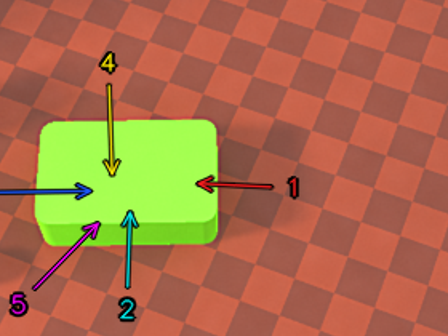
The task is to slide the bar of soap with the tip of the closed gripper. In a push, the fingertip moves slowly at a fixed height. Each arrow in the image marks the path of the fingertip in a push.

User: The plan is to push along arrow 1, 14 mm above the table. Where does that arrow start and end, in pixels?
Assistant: From (271, 187) to (198, 183)

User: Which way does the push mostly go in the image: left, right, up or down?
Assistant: left

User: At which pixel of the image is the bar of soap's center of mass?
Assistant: (129, 182)

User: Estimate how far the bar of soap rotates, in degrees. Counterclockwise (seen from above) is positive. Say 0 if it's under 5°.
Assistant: 0
